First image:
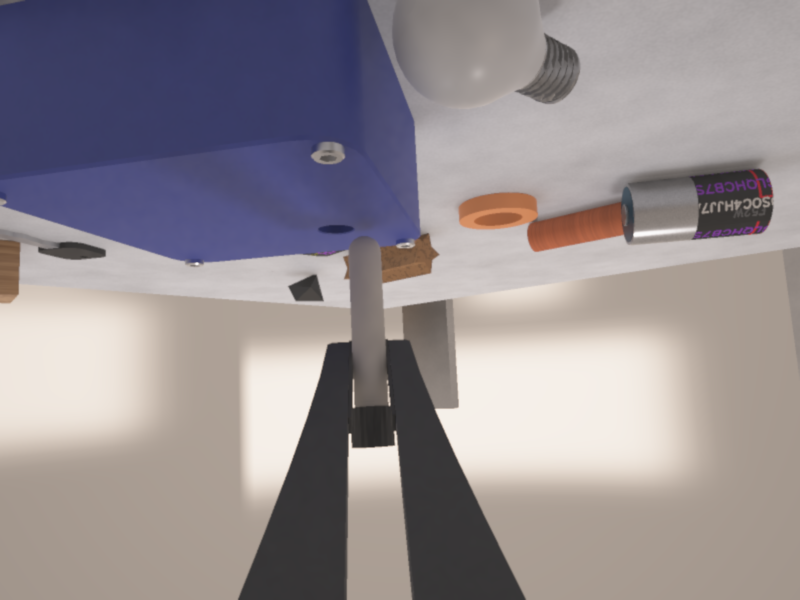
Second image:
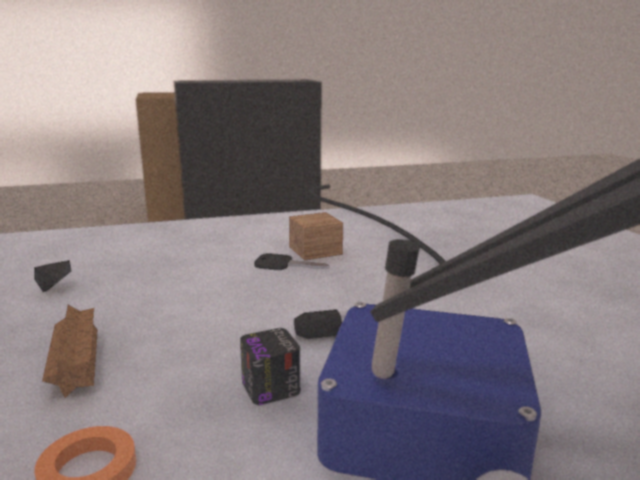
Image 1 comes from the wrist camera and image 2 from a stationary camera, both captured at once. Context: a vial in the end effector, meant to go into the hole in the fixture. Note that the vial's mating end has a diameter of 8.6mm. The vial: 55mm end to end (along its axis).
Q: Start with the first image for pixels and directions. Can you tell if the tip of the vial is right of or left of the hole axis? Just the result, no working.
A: right
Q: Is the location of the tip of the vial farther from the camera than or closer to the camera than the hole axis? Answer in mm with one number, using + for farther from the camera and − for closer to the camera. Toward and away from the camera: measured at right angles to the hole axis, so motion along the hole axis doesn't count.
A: -1.3
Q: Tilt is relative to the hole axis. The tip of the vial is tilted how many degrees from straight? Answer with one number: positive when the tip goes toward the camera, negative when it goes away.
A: -6°
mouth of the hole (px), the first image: (336, 229)
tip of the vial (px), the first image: (363, 237)
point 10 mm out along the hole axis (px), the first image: (337, 266)
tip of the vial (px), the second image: (381, 376)
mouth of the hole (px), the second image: (385, 371)
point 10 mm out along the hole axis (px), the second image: (386, 349)
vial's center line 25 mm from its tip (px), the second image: (391, 319)
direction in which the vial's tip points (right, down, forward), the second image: [-0.10, 0.92, 0.38]
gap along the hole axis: 2.6 mm
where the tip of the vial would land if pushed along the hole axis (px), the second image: (381, 381)
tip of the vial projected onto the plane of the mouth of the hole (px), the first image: (363, 227)
